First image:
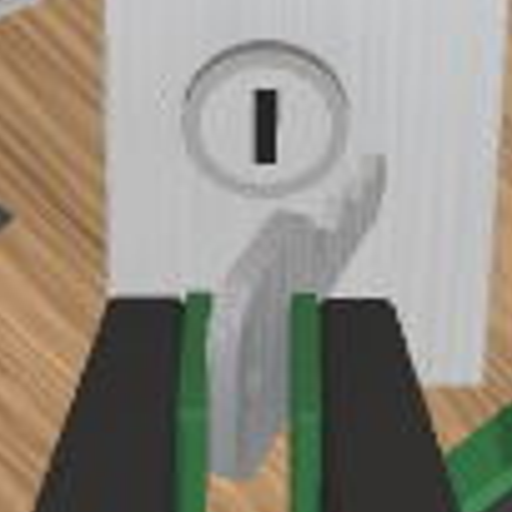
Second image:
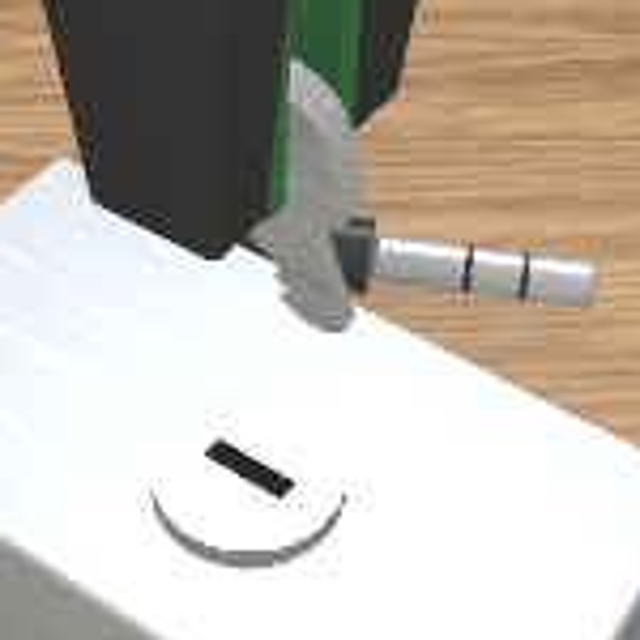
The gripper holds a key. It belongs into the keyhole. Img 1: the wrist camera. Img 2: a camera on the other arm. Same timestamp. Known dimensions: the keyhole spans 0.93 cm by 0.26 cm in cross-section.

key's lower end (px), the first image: (378, 167)
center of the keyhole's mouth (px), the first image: (265, 125)
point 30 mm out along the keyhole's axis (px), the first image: (265, 276)
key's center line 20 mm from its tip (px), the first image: (317, 260)
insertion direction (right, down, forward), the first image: [-0.01, -0.35, 0.94]
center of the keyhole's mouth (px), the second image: (249, 468)
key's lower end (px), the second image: (318, 319)
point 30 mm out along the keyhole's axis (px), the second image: (254, 239)
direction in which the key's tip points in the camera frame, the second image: [0.15, 0.55, 0.82]
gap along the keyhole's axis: 9.9 mm
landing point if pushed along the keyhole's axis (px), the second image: (314, 387)
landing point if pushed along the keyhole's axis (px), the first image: (373, 122)
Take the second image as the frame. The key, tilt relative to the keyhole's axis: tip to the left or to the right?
right
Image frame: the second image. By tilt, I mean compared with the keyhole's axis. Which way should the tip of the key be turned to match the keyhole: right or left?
Left
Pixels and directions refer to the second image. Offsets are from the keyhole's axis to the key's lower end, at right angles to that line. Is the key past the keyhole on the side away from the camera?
Yes
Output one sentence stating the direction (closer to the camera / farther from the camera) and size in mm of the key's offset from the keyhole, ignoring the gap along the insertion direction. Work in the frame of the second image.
The key is 10.3 mm farther from the camera.
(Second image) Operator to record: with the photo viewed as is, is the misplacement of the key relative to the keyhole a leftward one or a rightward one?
Rightward
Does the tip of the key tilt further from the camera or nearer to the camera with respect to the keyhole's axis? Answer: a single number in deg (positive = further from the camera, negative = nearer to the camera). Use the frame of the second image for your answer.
17
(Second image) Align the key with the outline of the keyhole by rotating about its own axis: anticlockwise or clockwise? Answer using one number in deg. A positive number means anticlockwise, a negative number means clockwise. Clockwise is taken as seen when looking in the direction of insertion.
0
